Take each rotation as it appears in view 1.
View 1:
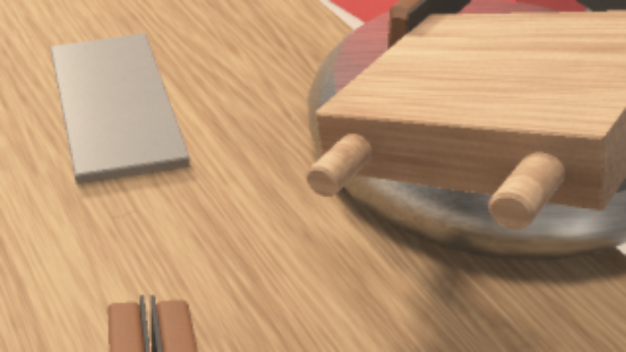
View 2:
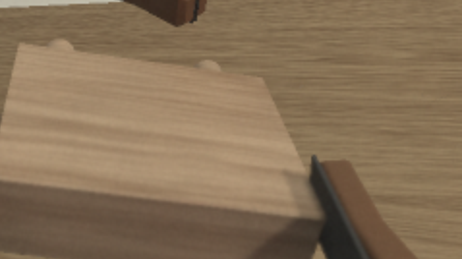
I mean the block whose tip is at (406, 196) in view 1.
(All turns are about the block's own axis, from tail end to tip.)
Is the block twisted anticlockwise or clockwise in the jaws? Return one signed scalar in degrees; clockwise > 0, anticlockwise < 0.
-12
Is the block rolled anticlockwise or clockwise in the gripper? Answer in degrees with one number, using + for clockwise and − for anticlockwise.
-12
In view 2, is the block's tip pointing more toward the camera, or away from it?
Away
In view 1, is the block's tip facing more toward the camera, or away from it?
Toward
